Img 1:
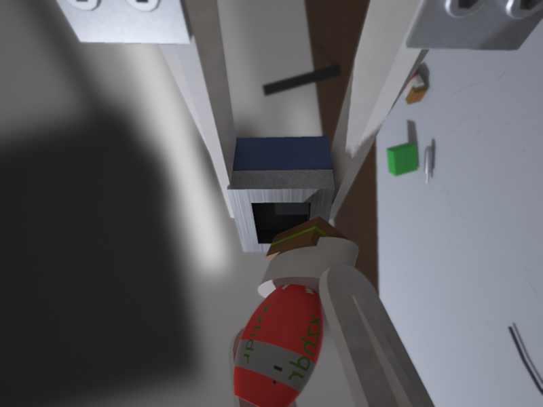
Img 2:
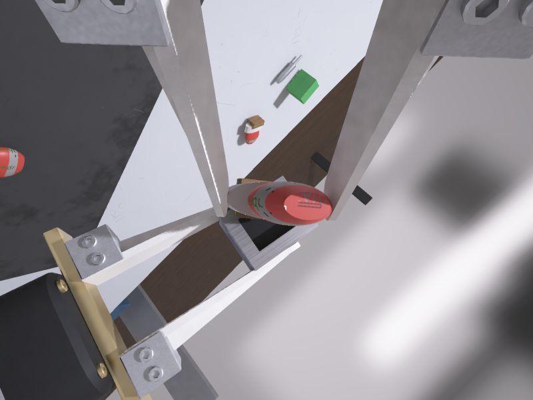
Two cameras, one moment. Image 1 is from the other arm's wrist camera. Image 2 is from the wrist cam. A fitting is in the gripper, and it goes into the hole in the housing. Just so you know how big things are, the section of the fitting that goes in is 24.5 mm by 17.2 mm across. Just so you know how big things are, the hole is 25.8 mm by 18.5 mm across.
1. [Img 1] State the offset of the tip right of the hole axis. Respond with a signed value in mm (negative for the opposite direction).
11

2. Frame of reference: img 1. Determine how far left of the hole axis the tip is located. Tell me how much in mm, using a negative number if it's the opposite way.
-11

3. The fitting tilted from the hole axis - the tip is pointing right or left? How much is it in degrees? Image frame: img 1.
Right, 21°

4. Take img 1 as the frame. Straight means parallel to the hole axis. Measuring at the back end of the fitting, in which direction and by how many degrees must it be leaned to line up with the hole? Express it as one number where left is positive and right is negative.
-21°

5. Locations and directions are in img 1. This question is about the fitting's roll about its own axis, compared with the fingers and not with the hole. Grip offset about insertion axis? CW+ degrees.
+4°

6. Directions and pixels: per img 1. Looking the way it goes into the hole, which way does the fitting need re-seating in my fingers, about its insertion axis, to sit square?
Counterclockwise

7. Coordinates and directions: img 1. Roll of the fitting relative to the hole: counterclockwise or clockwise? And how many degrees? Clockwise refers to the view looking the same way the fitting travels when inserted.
Clockwise, 37°
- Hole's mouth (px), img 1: (281, 225)
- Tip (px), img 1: (315, 239)
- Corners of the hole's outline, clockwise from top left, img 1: (251, 202), (311, 202), (307, 243), (258, 243)
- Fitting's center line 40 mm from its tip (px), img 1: (268, 366)
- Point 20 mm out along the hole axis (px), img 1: (281, 280)
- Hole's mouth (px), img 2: (270, 220)
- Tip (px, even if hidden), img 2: (259, 199)
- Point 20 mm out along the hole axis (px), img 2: (277, 212)
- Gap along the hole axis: 6 mm
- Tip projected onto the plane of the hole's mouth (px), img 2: (257, 202)
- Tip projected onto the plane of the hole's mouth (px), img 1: (314, 225)
